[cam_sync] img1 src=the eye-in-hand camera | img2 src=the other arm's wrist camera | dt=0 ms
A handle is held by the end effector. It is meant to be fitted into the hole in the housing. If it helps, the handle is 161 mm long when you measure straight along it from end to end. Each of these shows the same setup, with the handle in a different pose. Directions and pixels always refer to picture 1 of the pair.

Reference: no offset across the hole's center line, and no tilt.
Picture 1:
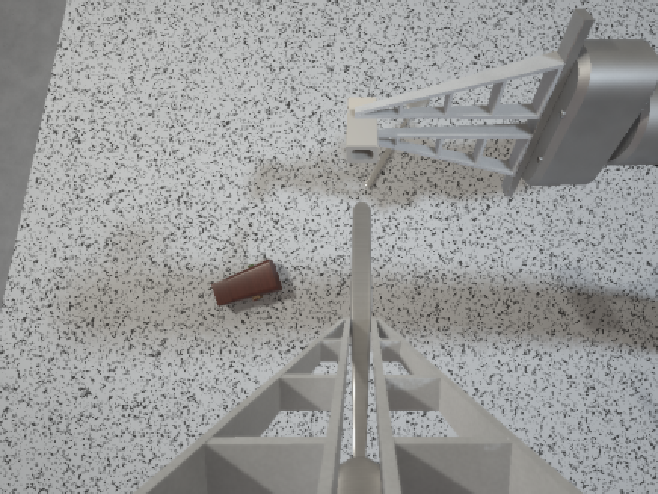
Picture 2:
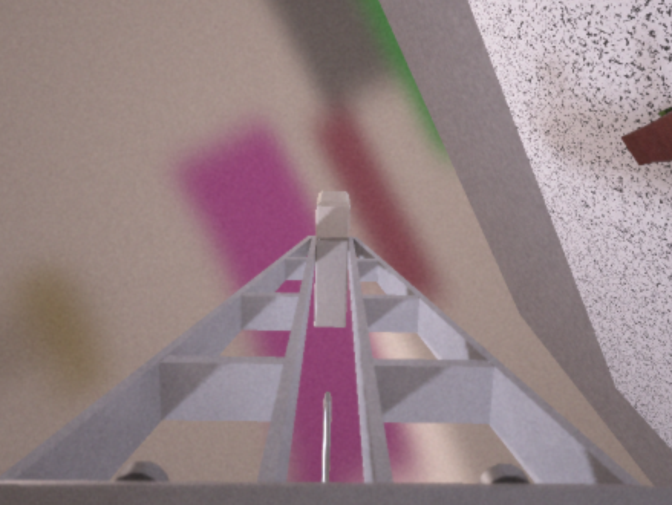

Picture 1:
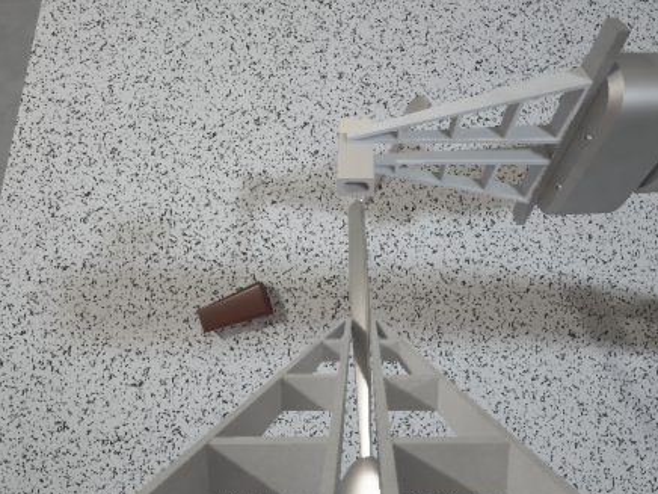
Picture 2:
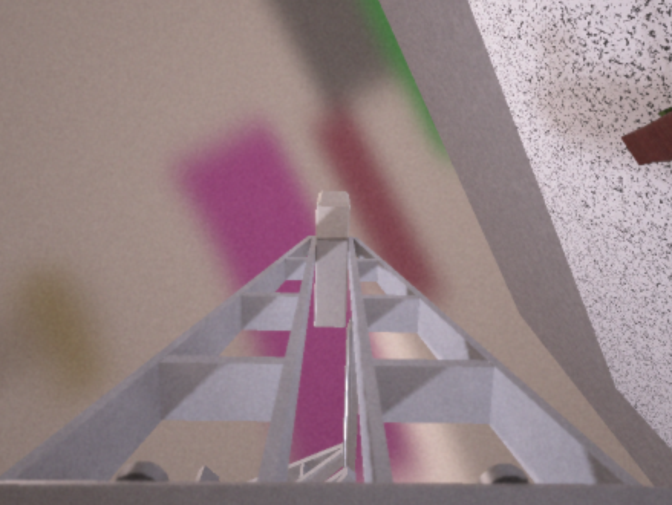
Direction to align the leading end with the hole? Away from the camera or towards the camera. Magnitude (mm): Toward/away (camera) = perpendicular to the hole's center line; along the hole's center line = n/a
Towards, 10.1 mm

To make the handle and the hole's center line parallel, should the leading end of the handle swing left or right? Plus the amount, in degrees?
Right, 2 deg

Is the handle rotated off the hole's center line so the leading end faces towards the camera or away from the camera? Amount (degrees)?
0 deg

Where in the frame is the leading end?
(355, 203)

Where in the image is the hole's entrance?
(355, 187)

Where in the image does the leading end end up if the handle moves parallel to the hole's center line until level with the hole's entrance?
(355, 201)

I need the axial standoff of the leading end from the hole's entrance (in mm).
1.3 mm

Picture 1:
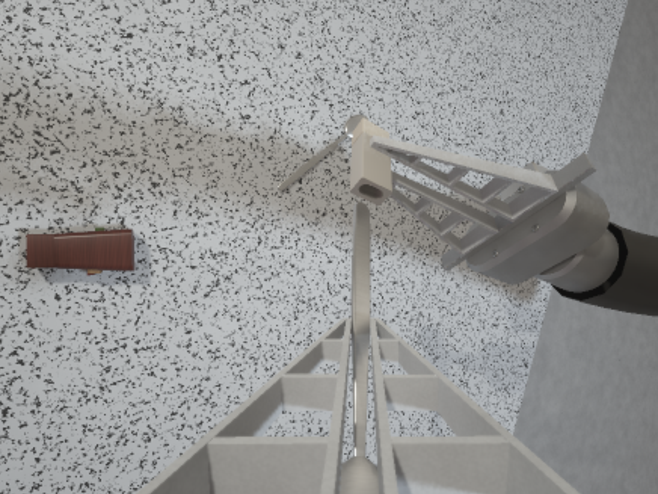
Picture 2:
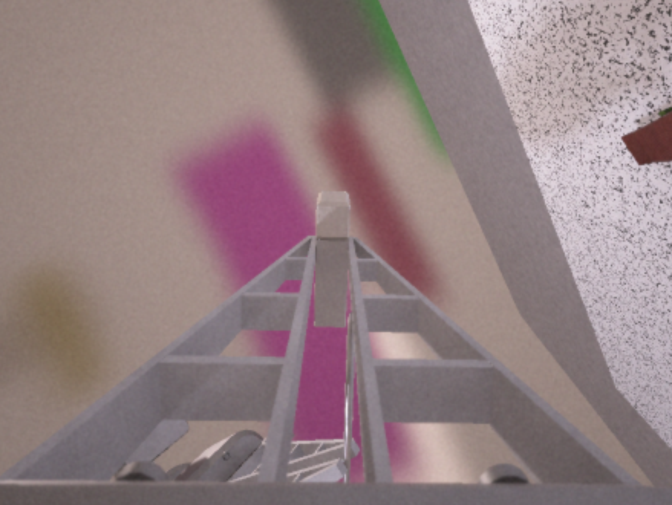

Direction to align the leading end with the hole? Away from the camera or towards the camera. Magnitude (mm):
Towards, 7.6 mm

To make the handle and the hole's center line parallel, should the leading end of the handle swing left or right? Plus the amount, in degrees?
0 deg

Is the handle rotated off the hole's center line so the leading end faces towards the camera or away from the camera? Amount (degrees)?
0 deg

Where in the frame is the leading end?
(361, 203)

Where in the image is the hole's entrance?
(371, 192)

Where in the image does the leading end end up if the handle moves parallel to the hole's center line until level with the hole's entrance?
(361, 202)

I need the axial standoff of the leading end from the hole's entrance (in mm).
1.0 mm

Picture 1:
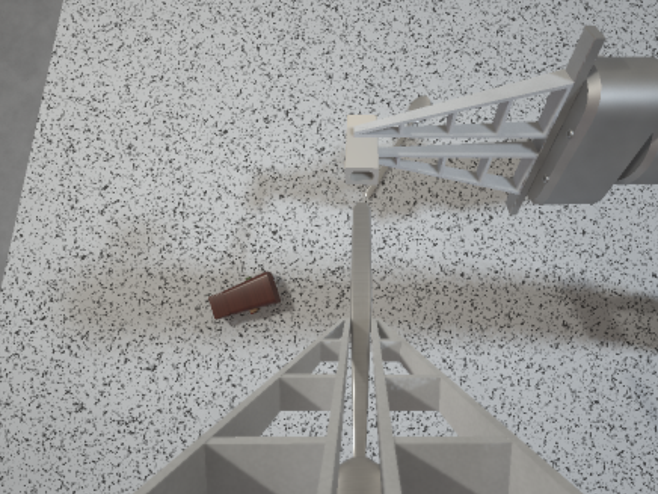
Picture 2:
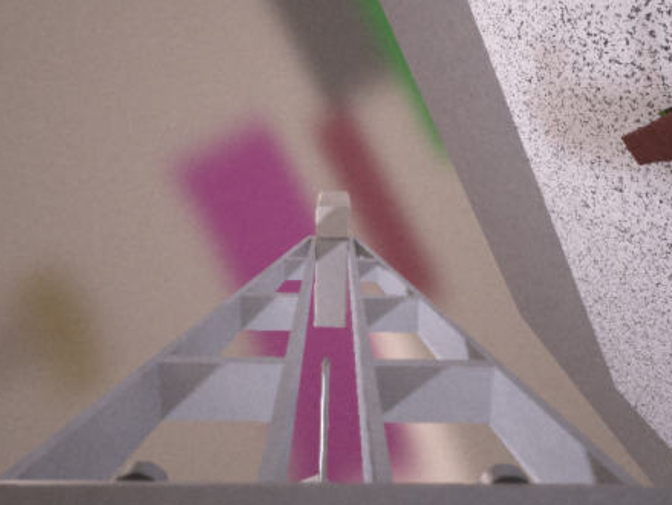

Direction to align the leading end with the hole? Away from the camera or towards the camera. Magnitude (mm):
Away, 1.2 mm

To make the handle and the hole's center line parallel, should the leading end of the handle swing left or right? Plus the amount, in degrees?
0 deg

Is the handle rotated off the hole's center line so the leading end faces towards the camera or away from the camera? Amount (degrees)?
0 deg

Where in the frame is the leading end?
(361, 203)

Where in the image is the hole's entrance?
(361, 176)

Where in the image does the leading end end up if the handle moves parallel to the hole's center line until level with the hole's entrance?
(361, 174)

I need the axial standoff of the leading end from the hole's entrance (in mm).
22.5 mm
